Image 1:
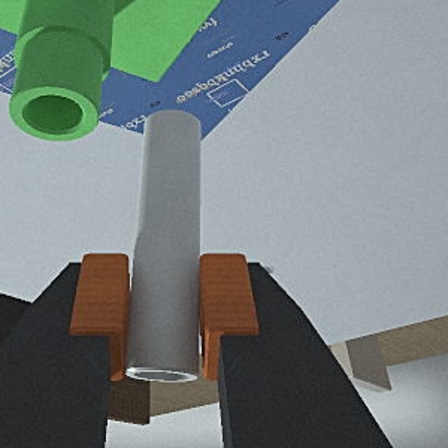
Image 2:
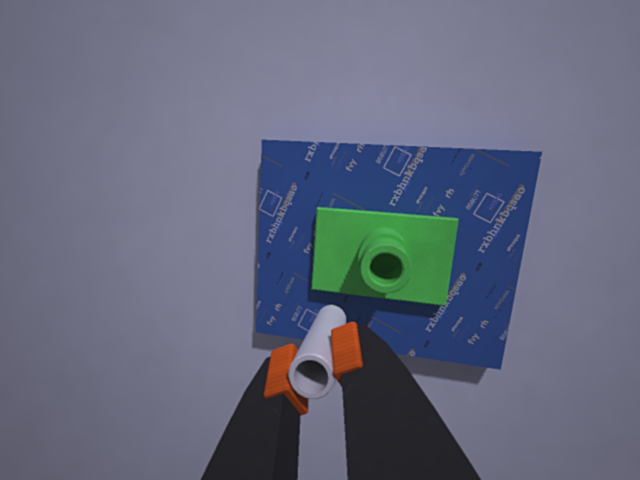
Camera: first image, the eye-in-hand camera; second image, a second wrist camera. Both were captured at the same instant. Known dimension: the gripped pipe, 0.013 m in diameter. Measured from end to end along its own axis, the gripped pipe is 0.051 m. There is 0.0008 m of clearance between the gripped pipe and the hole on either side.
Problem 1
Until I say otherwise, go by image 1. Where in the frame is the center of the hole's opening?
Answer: (54, 115)

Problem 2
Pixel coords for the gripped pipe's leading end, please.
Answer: (172, 125)

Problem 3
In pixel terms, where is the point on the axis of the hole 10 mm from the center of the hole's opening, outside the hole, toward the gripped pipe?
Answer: (49, 147)

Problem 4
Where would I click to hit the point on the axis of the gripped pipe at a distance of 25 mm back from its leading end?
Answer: (167, 230)

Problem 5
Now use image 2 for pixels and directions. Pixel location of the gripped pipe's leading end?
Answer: (331, 319)

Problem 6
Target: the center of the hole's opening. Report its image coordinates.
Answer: (385, 269)

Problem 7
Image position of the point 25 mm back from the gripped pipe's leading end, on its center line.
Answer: (323, 341)

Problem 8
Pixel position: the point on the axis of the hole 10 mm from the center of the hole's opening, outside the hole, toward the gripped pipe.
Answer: (386, 275)

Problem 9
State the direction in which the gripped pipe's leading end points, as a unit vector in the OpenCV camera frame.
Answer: [0.15, -0.05, 0.99]

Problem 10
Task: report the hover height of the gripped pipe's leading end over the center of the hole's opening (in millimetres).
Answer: 11.2

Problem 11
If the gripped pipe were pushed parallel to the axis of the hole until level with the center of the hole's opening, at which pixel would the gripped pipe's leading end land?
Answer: (334, 309)

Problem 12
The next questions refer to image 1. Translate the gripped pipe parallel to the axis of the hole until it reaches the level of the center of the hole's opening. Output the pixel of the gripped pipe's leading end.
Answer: (170, 89)

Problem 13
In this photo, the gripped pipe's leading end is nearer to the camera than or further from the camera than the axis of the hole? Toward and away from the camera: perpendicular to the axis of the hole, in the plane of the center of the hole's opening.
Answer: Nearer

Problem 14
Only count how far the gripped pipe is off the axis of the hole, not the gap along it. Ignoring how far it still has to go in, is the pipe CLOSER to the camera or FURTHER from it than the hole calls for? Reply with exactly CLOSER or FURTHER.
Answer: CLOSER

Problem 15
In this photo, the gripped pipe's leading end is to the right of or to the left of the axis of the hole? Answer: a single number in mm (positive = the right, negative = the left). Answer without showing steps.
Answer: +28.5

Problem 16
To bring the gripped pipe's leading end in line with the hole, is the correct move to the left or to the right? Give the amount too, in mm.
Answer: 28.5 mm left

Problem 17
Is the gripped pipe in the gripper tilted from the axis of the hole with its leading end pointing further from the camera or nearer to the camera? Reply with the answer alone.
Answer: Nearer

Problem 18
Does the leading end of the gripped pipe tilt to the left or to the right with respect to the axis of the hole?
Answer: Right

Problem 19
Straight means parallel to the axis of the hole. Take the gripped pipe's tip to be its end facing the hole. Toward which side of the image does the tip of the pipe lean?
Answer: Right

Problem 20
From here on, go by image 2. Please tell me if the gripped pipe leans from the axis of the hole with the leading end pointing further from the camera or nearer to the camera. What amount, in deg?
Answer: 6.7° further

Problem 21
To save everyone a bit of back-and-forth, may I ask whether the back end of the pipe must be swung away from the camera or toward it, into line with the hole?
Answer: Away
